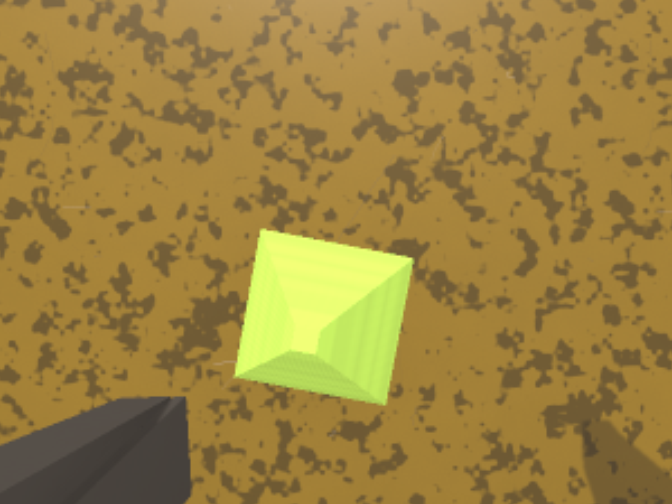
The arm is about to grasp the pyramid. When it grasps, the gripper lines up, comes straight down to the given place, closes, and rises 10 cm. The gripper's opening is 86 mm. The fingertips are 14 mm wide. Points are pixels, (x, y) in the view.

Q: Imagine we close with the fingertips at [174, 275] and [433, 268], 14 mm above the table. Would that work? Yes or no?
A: No
